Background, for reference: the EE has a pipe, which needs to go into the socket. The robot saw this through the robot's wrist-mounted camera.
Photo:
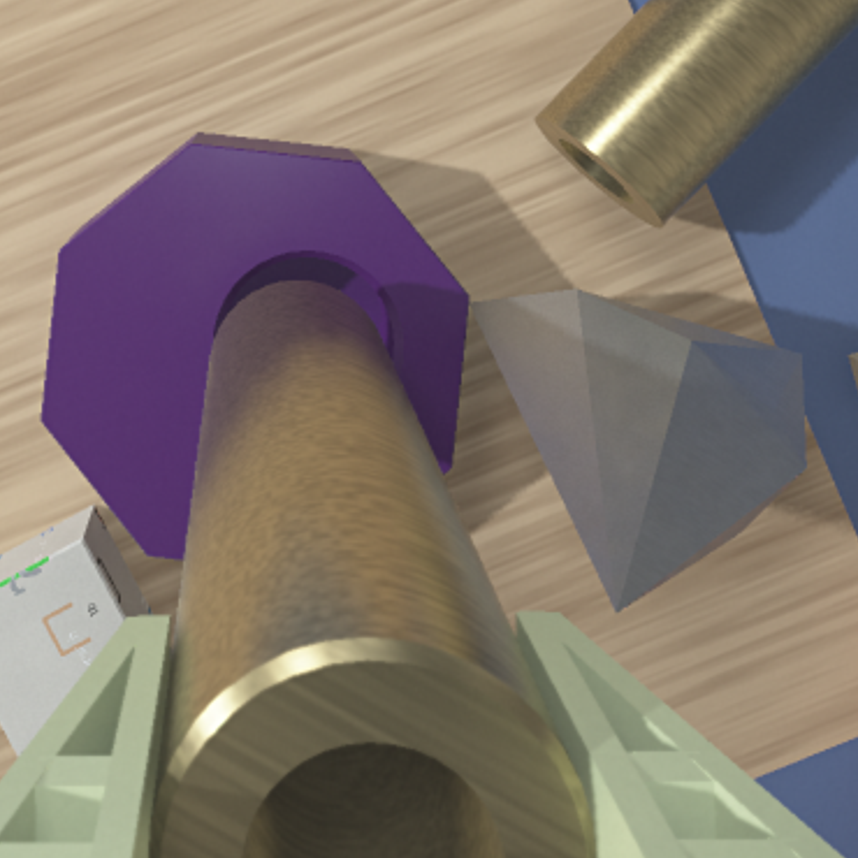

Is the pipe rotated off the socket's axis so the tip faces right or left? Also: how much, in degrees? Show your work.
Tip at (298, 369)
50 mm back along its center line: (316, 490)
If it were straight, that would be at (315, 490)
The difference has a component of 0.3 px right
At about 6.64 px/mm, that's 0.3 / 6.64 = 0.0 mm
Its back end leans asin(0.0 / 50) = 0° that way
Answer: 0°
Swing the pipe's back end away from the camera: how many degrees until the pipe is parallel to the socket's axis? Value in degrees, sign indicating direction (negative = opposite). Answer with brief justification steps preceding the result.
Tip at (298, 369)
50 mm back along its center line: (316, 490)
If it were straight, that would be at (315, 490)
The difference has a component of 0.0 px away from the camera
At about 6.71 px/mm, that's 0.0 / 6.71 = 0.0 mm
Its back end leans asin(0.0 / 50) = 0° that way
Answer: 0
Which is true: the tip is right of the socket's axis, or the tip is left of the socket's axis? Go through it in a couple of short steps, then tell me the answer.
Tip at (298, 369), socket at (308, 346)
Gap along the axis ≈ 19.3 mm
Pushed straight in, it lands at (293, 338)
Its miss has a component of 12.9 px left
Scale that way ≈ 4.39 px/mm
Offset = 12.9 / 4.39 = 2.9 mm
Answer: left
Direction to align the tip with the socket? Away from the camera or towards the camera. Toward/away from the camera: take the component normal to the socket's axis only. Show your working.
Tip at (298, 369), socket at (308, 346)
Gap along the axis ≈ 19.3 mm
Pushed straight in, it lands at (293, 338)
Its miss has a component of 9.9 px towards the camera
Scale that way ≈ 4.42 px/mm
Offset = 9.9 / 4.42 = 2.2 mm
Answer: away
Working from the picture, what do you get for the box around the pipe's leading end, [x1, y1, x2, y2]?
[209, 280, 386, 458]
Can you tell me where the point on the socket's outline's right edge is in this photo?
(393, 332)
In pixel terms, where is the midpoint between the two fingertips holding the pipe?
(343, 668)
